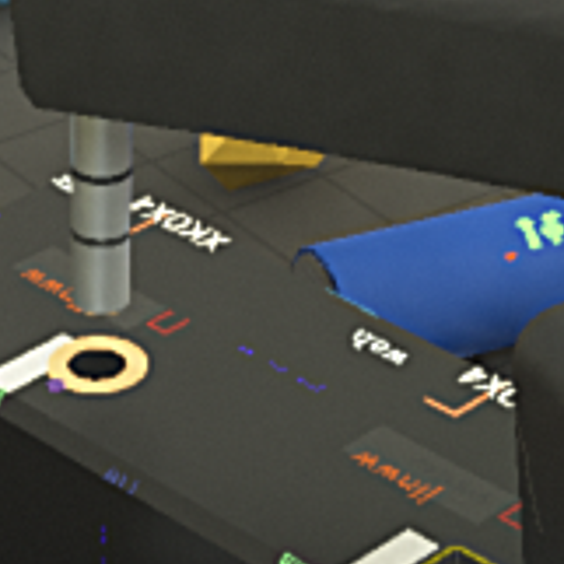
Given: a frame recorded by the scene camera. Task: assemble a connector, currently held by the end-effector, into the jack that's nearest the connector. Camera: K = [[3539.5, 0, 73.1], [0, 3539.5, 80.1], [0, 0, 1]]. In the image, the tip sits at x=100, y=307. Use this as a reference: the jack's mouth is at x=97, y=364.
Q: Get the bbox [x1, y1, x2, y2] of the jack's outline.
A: [66, 348, 127, 381]

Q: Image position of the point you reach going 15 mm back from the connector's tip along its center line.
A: x=101, y=184

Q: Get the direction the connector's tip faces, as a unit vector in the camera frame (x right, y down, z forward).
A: [0.00, 0.91, 0.41]

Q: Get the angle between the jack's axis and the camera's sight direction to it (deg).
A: 57

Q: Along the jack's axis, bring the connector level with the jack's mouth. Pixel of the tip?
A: x=102, y=373

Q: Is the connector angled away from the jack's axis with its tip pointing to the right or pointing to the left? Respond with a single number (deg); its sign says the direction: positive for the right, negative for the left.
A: -2

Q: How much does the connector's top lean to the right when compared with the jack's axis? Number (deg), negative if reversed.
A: +2

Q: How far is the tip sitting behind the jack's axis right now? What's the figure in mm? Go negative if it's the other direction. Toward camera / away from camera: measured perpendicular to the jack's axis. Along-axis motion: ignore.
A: -2

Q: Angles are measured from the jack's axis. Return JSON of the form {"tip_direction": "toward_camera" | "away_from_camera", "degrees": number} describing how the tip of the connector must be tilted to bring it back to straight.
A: {"tip_direction": "away_from_camera", "degrees": 4}

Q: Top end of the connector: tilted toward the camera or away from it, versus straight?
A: Away

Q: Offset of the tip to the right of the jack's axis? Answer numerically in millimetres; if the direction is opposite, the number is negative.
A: +1

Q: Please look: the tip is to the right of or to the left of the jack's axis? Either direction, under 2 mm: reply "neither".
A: neither

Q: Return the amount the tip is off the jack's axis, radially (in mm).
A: 2
